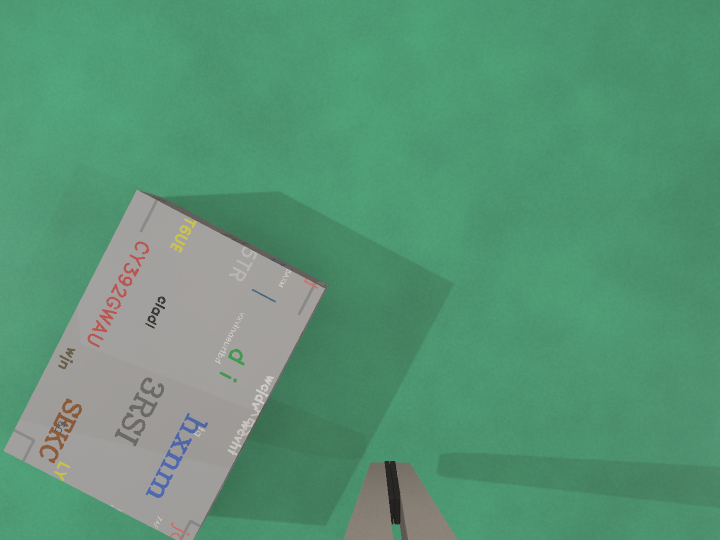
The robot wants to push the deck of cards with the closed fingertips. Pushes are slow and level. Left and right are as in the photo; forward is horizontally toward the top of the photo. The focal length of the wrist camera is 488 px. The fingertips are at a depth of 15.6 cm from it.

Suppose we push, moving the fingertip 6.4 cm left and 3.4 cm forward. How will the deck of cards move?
It slides along with almost no turn.
